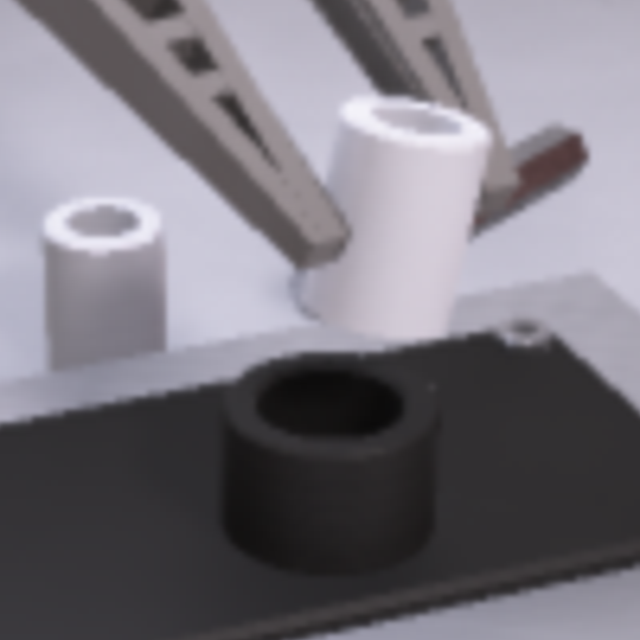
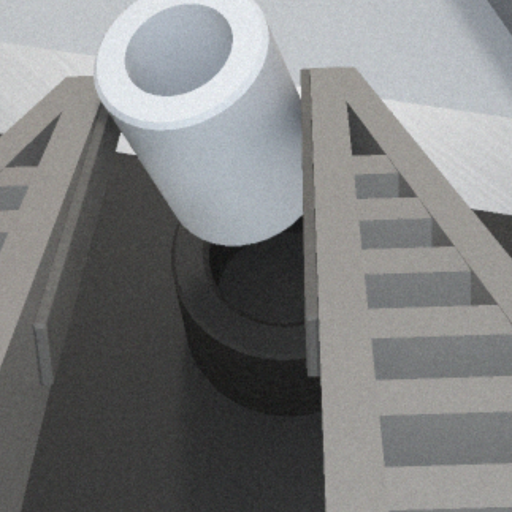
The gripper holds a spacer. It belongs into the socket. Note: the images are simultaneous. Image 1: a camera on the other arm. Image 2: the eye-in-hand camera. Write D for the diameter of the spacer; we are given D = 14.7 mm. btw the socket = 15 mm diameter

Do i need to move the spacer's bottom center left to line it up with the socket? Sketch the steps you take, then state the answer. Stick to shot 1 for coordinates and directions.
Bottom at [374, 310], socket at [330, 400]
Gap along the axis ≈ 10.3 mm
Pushed straight in, it lands at [371, 401]
Its miss has a component of 40.9 px right
Scale that way ≈ 9.92 px/mm
Offset = 40.9 / 9.92 = 4.1 mm
Answer: Yes
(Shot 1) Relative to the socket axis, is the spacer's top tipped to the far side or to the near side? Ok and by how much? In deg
Far side, 7 degrees
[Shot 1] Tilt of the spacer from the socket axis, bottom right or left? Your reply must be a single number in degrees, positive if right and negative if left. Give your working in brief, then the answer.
Bottom at [374, 310]
10 mm back along its center line: [395, 216]
If it were straight, that would be at [378, 219]
The difference has a component of 17.7 px right
At about 10.35 px/mm, that's 17.7 / 10.35 = 1.7 mm
Its top leans asin(1.7 / 10) = 10° that way, so its bottom points left
Answer: -10
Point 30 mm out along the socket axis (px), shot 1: [337, 125]
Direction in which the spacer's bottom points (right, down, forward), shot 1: [-0.14, 0.89, 0.42]
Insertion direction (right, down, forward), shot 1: [0.04, 0.85, 0.52]
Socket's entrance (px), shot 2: [285, 248]
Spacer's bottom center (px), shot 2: [245, 172]
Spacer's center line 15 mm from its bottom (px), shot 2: [196, 81]
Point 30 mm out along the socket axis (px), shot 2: [272, 67]
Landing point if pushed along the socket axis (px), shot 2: [251, 227]
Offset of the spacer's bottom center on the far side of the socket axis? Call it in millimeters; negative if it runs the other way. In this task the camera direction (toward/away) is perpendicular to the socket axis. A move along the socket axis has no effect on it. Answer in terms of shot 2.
2.7
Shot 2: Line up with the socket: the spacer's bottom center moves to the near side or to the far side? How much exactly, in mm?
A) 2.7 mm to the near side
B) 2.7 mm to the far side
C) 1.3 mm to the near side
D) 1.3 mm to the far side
A
